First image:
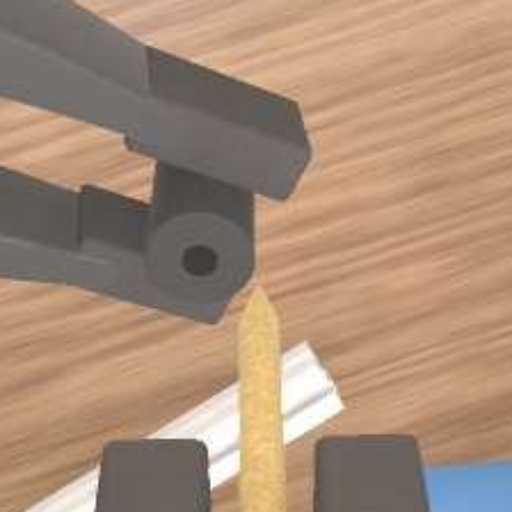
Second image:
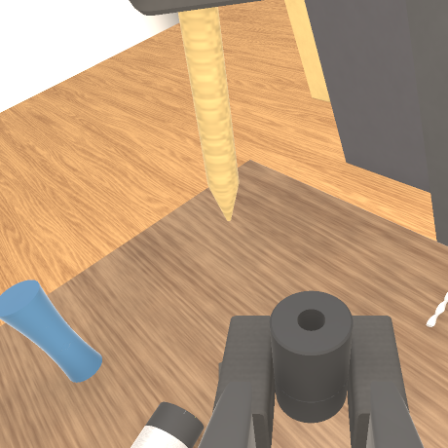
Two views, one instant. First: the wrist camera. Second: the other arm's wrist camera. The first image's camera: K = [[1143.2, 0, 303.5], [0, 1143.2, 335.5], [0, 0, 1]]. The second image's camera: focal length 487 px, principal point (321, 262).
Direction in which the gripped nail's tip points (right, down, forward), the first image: [-0.04, -0.62, 0.79]

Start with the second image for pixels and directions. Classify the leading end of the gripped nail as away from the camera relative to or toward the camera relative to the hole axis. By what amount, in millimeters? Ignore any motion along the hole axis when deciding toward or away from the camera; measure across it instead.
Away, 4.0 mm

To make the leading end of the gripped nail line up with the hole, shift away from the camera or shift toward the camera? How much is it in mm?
Toward, 4.0 mm
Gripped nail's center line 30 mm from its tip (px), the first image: (261, 466)
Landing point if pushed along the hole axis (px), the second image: (241, 309)
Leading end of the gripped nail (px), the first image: (258, 288)
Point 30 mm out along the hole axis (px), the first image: (192, 404)
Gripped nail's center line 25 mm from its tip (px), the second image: (205, 58)
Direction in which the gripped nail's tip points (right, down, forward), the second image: [-0.01, 0.73, 0.69]
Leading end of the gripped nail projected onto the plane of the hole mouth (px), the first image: (256, 194)

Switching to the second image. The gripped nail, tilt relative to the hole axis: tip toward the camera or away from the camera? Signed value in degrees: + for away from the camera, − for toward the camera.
0
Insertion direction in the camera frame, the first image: [-0.04, -0.62, 0.79]
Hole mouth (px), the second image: (311, 319)
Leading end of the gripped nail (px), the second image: (228, 219)
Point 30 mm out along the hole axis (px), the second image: (311, 182)
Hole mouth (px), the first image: (199, 261)
